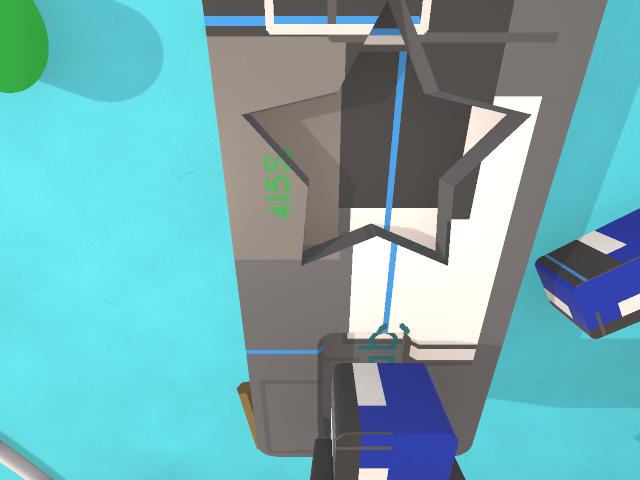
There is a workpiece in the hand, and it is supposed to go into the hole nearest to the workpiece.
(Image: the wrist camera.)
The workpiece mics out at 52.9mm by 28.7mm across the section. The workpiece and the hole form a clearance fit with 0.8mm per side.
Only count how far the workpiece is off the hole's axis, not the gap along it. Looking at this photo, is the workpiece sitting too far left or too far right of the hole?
It's sitting too far right.

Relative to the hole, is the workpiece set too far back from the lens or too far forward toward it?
Too far forward toward the lens, 1.3 mm.

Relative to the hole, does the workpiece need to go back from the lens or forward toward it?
Back from the lens, 1.3 mm.
